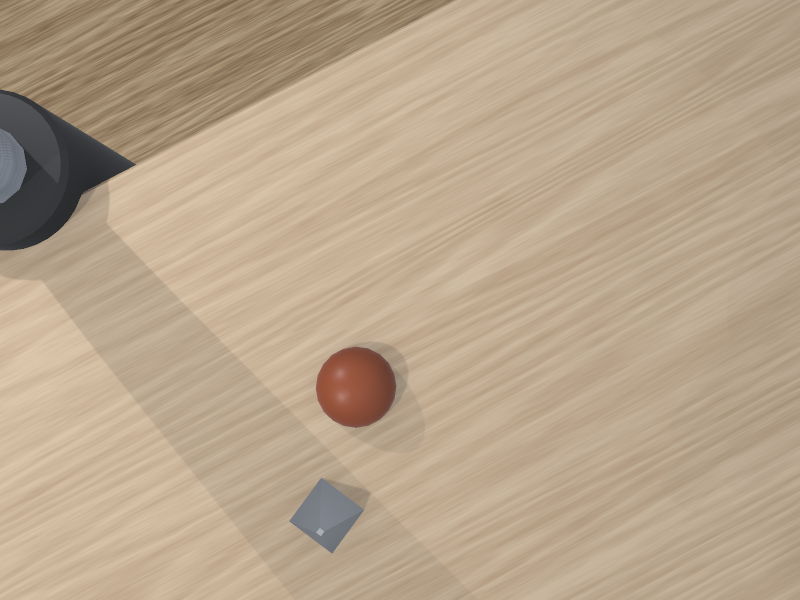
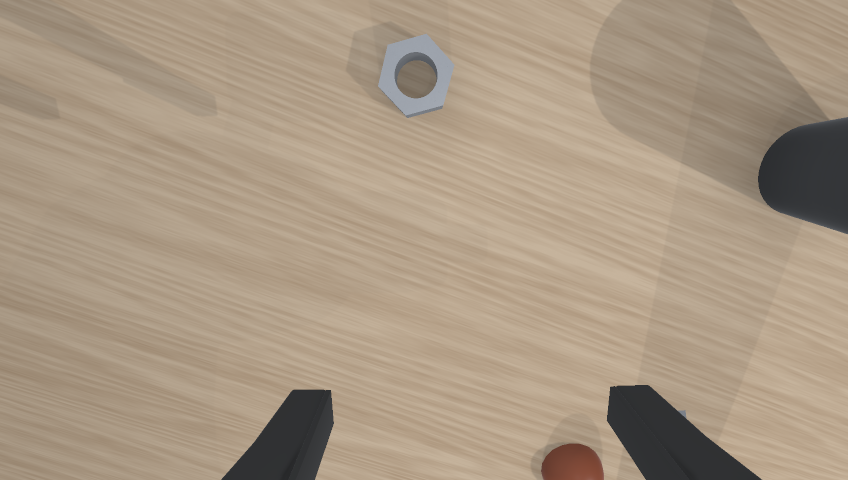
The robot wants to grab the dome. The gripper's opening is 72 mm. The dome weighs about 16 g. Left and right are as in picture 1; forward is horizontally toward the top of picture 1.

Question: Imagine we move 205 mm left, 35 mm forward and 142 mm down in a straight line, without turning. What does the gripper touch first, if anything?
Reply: Nothing
